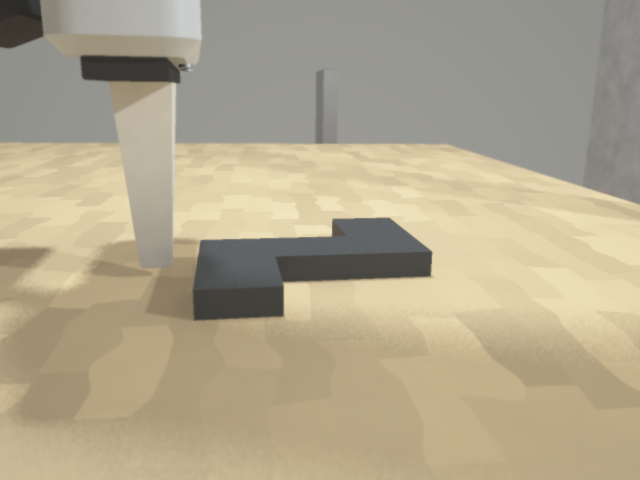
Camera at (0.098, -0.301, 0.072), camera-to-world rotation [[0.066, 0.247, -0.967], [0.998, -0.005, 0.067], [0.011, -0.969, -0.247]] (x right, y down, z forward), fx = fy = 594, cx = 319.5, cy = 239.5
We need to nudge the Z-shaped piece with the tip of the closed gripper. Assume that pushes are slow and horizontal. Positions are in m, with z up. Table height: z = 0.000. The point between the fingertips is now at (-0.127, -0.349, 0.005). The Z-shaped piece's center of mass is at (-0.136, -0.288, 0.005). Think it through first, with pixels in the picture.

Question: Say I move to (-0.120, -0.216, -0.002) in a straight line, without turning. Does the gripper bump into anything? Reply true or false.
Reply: Path of the gripper's tip: (156, 266) to (496, 284)
Height above the table: 0.005 m to -0.002 m
After 0.010 m, a finger hits the Z-shaped piece at (199, 254).
Answer: true
